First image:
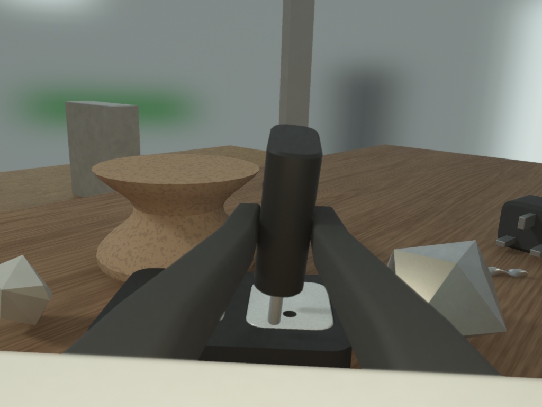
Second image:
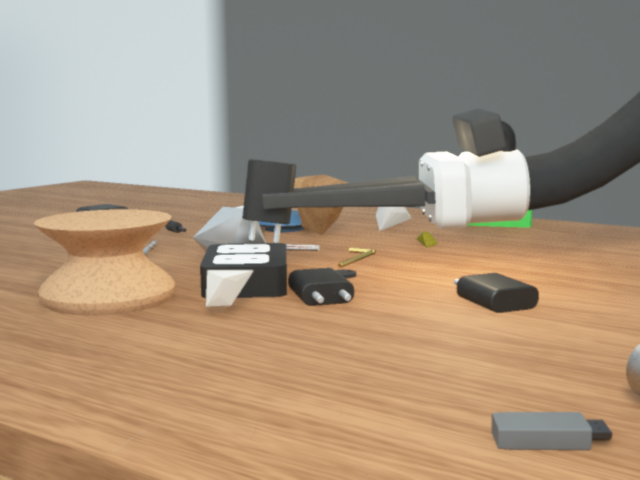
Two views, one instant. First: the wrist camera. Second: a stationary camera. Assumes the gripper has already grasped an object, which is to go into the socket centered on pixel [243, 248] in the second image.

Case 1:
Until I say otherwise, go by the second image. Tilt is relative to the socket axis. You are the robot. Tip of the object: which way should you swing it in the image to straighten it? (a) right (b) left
a
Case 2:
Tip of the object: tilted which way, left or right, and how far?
8° to the left
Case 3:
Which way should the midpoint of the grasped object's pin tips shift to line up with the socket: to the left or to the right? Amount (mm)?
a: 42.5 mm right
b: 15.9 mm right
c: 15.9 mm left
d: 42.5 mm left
c
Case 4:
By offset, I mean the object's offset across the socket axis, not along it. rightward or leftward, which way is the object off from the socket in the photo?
rightward
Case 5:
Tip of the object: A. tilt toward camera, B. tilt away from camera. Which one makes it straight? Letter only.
B
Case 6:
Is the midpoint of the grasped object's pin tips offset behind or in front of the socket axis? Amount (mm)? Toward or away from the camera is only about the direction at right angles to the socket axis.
6.2 mm in front
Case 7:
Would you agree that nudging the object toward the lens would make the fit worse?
Yes
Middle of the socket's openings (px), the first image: (289, 302)
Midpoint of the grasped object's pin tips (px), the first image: (274, 305)
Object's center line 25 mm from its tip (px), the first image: (282, 244)
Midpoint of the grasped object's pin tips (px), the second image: (263, 241)
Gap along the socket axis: 6.4 mm
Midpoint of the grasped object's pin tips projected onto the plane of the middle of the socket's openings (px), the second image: (264, 249)
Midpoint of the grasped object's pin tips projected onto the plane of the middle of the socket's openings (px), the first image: (274, 321)
